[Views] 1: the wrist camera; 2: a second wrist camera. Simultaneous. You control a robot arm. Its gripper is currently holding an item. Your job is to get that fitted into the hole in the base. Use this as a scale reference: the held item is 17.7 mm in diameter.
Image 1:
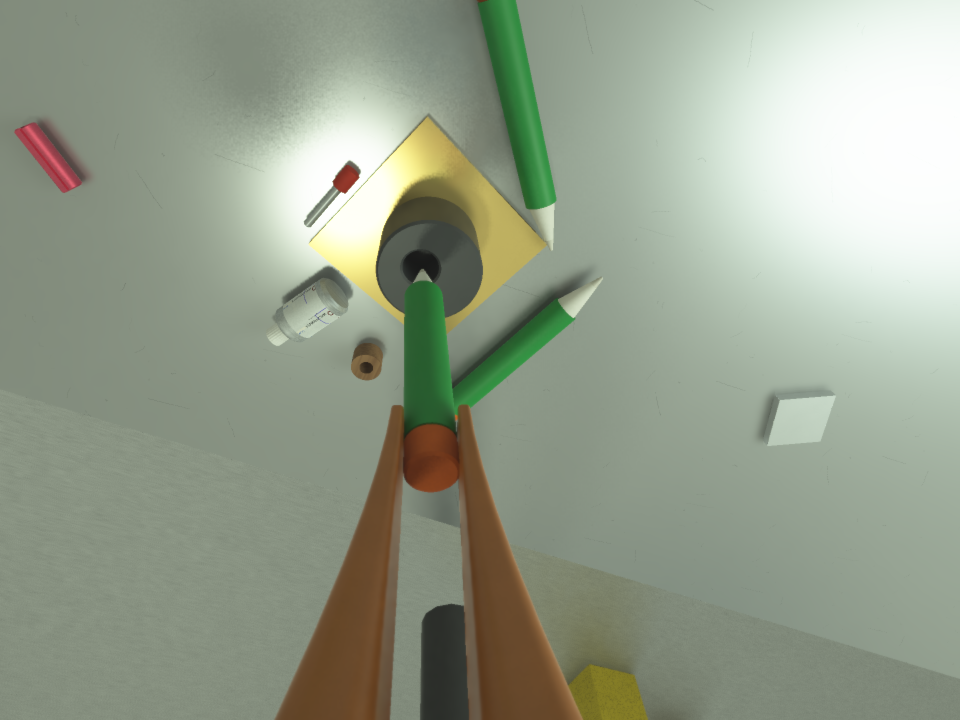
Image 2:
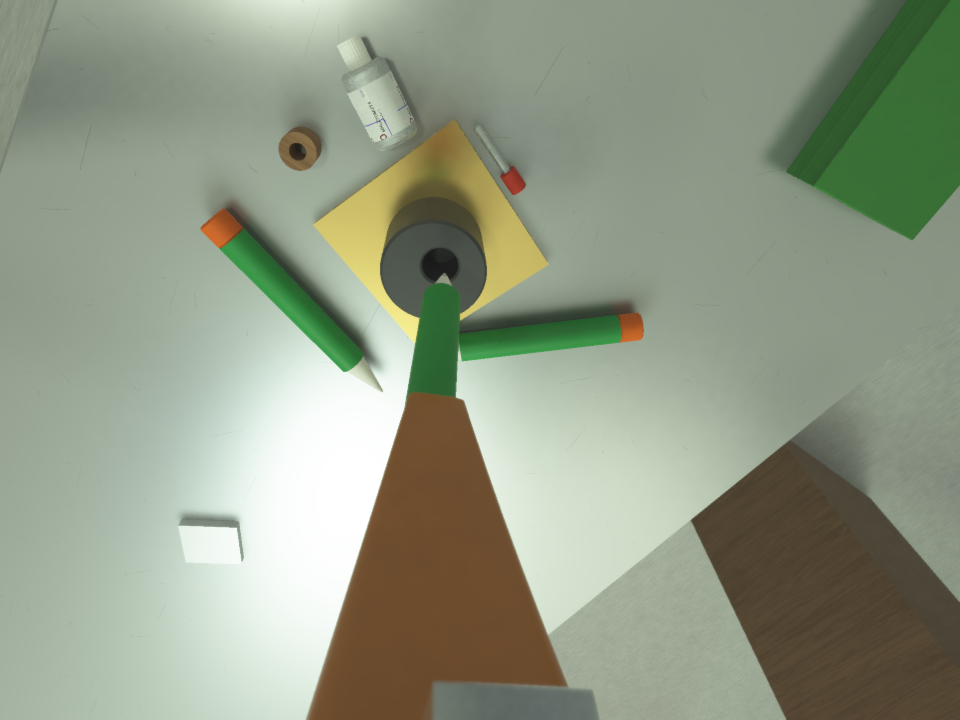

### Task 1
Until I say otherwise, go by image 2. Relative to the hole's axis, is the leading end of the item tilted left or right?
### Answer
right

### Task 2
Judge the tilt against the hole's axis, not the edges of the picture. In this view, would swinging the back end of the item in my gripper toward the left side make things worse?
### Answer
Yes

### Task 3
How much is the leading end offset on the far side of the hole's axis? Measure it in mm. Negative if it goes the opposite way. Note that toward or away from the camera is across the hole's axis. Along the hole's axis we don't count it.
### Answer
+1

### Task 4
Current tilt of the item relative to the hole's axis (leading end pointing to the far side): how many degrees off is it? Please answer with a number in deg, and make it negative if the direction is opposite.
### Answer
-1.2
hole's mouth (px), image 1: (420, 268)
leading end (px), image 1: (422, 270)
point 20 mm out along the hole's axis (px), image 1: (420, 284)
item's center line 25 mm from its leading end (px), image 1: (423, 293)
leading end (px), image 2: (444, 274)
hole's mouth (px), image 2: (440, 266)
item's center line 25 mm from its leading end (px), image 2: (442, 296)
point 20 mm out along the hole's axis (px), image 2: (440, 281)
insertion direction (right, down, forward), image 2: [-0.06, -0.53, 0.84]
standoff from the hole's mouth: 8 mm
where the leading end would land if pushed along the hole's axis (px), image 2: (444, 268)
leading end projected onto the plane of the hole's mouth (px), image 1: (422, 264)
